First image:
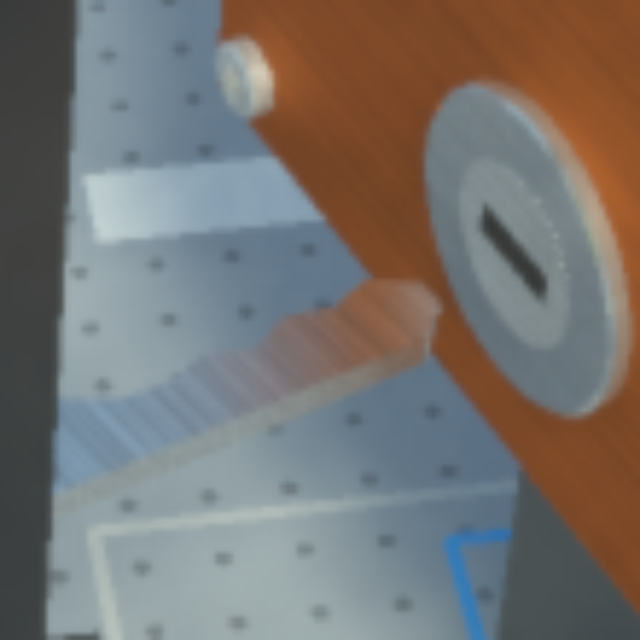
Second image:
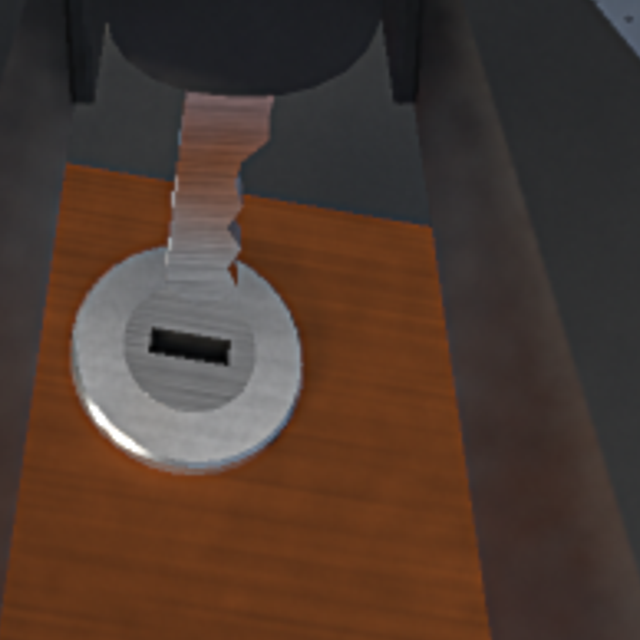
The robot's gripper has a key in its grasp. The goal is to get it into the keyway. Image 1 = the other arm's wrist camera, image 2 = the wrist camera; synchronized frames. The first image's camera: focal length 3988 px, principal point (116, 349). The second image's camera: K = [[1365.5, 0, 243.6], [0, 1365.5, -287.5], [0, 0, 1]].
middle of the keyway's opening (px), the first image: (513, 253)
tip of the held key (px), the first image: (427, 303)
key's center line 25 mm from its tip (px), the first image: (119, 432)
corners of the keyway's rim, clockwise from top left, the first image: (483, 200), (548, 278), (544, 307), (480, 229)
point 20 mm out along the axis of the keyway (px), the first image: (257, 351)
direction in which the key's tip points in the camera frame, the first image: [0.84, -0.34, 0.43]
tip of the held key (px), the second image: (202, 292)
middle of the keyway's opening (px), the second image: (189, 346)
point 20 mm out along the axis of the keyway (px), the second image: (224, 225)
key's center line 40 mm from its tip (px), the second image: (239, 31)
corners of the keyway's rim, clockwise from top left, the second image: (151, 327), (230, 340), (228, 366), (148, 352)
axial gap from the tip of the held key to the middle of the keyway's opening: 6.7 mm
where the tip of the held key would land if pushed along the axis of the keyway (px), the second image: (191, 331)
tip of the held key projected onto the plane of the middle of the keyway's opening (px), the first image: (511, 271)

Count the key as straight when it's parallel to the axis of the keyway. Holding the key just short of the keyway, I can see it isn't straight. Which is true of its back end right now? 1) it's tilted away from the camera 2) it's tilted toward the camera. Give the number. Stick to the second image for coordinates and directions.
2

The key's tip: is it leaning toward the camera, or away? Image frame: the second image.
away

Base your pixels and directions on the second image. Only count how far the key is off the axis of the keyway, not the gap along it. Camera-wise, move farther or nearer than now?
Nearer

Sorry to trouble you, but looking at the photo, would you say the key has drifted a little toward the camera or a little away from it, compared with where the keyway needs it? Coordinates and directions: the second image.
away
